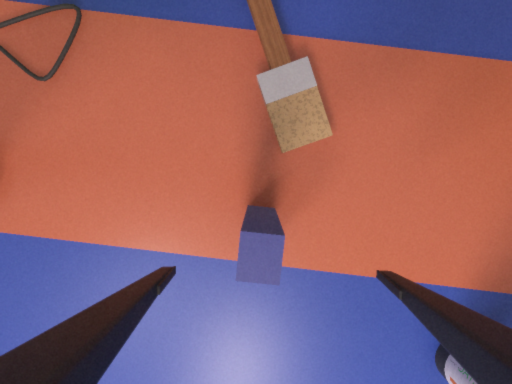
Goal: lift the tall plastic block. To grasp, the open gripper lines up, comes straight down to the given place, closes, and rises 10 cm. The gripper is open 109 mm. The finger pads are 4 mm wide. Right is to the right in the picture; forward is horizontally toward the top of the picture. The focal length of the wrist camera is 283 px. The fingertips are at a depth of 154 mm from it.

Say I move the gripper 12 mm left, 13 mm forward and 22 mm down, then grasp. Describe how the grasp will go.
It's held firmly, and lifts cleanly.

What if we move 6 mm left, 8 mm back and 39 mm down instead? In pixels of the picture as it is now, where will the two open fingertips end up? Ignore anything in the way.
(184, 260) and (343, 263)

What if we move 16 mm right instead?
(205, 269) and (406, 273)
